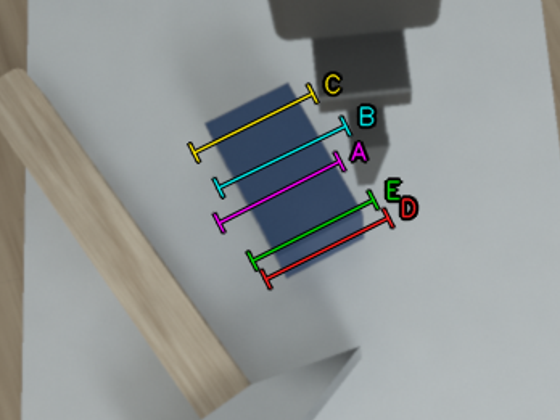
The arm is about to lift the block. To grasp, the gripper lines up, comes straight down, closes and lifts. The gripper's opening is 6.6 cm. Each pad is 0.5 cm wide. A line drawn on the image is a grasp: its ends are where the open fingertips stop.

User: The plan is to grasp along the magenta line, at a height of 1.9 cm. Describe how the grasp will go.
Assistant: It's held firmly, and lifts cleanly.
